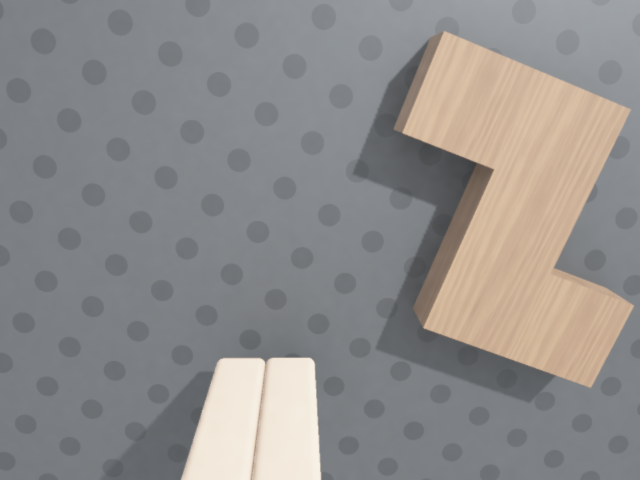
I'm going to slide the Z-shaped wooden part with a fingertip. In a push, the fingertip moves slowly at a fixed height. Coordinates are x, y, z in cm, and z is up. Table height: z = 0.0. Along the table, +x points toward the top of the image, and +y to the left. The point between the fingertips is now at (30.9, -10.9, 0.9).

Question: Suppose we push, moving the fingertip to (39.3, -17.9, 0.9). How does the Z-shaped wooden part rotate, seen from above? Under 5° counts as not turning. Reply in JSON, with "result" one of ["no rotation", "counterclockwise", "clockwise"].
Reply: {"result": "clockwise"}

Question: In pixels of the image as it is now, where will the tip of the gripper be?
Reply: (524, 86)
